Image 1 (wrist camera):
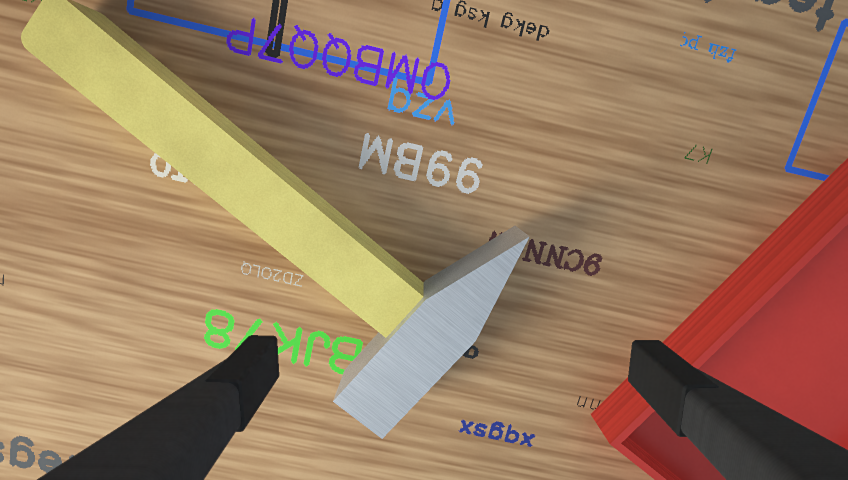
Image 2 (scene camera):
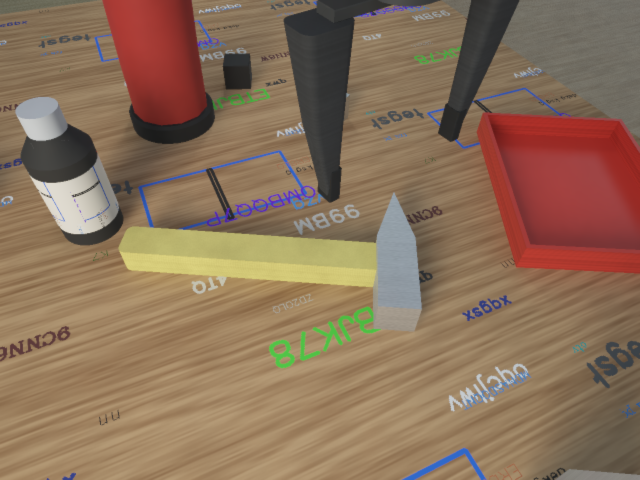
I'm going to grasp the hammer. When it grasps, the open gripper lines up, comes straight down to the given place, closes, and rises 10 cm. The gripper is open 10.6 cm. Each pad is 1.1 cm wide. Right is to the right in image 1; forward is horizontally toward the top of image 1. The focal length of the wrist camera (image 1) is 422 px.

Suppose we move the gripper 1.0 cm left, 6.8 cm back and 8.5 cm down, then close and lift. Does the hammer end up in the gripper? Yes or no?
No
